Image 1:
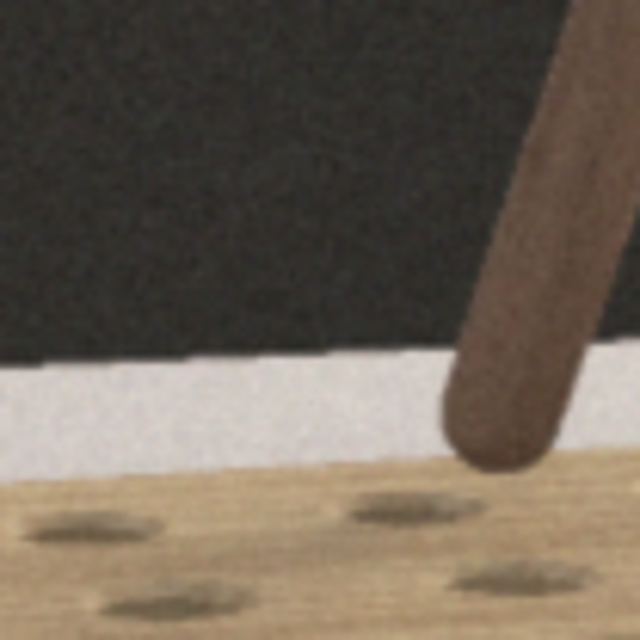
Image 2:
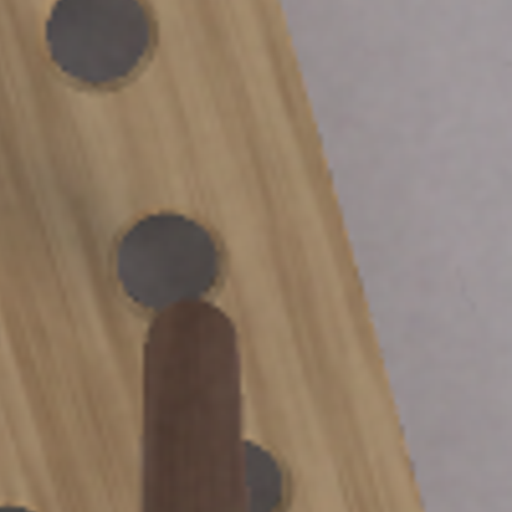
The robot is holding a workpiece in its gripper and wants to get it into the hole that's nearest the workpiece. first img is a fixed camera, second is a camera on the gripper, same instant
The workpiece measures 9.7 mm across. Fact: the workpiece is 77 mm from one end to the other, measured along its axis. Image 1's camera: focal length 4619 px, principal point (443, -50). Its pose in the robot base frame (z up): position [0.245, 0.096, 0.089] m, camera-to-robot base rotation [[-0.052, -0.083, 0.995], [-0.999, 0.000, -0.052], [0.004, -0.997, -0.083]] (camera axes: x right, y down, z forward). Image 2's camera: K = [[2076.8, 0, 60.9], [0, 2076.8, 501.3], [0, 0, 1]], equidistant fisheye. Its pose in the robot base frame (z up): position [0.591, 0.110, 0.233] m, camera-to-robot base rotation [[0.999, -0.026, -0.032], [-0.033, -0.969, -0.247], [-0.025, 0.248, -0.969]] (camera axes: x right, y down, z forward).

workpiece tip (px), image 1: (481, 469)
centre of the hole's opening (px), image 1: (405, 507)
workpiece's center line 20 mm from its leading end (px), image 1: (563, 227)
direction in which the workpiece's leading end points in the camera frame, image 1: [-0.31, 0.94, 0.10]
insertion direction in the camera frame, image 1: [0.00, 1.00, 0.08]
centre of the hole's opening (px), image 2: (167, 264)
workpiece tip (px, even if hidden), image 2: (191, 324)
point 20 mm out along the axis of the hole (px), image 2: (172, 293)
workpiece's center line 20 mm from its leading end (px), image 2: (192, 420)
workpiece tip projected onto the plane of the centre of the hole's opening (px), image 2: (190, 320)
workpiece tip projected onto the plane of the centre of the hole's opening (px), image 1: (481, 501)
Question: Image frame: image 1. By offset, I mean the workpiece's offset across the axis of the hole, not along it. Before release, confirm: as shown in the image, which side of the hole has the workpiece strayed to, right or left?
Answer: Right
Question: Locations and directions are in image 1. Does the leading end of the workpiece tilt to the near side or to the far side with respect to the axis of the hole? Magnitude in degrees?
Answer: far side, 1°
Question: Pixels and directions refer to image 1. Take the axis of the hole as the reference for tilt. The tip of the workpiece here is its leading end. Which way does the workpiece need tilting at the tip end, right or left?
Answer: Right
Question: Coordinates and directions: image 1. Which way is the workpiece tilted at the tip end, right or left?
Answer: Left
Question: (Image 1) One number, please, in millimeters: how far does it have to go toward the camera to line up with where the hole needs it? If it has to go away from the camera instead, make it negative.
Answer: +2.6 mm
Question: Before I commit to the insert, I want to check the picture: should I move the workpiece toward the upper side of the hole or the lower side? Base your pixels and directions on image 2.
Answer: Move it toward the upper side in the picture.
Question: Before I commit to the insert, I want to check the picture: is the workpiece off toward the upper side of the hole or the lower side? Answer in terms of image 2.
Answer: It's off toward the lower side in the picture.
